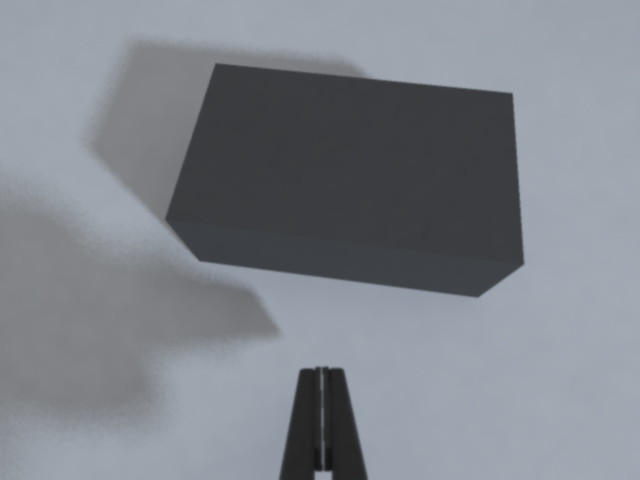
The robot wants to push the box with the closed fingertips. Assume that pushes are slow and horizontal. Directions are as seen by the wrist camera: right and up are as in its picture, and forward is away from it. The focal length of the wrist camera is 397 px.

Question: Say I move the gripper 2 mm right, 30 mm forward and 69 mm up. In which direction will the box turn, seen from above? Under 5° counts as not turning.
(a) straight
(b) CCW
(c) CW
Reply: c
